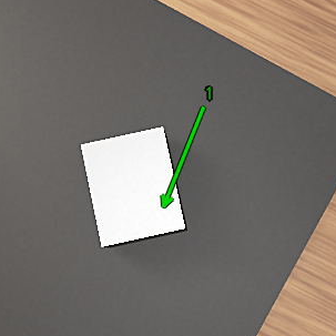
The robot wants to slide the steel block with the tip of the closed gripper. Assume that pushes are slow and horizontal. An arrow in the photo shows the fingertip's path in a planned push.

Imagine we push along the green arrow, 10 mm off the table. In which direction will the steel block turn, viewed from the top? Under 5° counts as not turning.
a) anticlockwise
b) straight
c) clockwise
c
